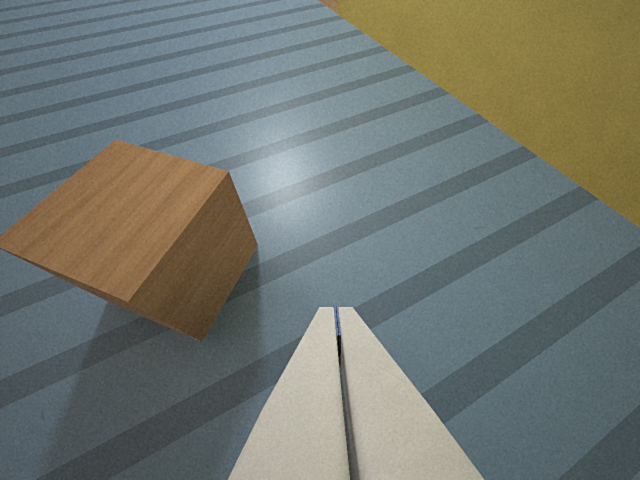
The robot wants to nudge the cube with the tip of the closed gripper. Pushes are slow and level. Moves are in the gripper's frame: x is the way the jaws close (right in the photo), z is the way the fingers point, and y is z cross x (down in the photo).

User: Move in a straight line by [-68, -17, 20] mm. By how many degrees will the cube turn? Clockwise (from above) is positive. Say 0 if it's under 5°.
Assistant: 0

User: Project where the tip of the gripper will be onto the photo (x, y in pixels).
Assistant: [195, 265]

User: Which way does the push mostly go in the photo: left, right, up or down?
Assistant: left

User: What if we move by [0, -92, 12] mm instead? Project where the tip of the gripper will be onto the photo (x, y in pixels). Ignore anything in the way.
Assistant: [336, 90]

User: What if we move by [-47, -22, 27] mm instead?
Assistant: [240, 251]

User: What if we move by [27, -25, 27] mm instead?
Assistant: [387, 243]

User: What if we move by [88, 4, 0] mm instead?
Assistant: [534, 325]
